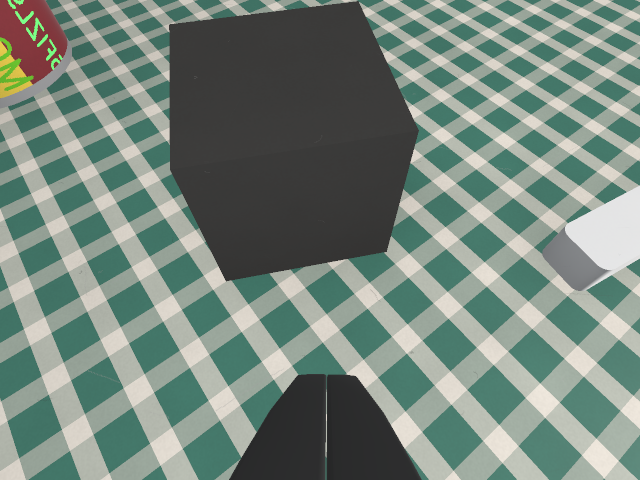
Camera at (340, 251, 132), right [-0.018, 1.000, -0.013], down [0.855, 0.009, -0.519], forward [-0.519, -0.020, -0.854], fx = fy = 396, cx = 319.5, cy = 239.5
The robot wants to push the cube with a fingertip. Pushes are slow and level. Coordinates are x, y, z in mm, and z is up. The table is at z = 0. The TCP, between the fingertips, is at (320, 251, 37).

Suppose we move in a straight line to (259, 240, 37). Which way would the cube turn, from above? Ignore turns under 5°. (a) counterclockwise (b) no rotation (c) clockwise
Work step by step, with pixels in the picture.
The push goes from (326, 382) to (293, 175).
In the picture, it goes mostly up.
The center of mass is at (288, 149). Projected to the push's height, it's at (286, 135).
The push's line passes through the center of mass.
Pushing up, through the center of mass, slides it with almost no turn.
Answer: b

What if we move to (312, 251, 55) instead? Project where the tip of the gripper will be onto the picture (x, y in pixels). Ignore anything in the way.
(327, 323)

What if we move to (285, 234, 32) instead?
(269, 256)
